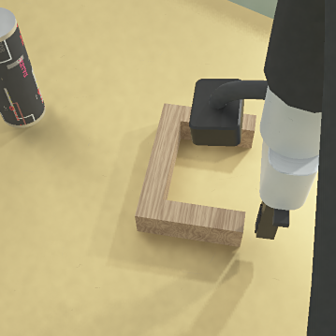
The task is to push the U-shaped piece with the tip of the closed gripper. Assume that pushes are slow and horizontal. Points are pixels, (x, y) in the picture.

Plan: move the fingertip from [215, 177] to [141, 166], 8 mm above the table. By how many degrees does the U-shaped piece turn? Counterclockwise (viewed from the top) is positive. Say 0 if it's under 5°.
0
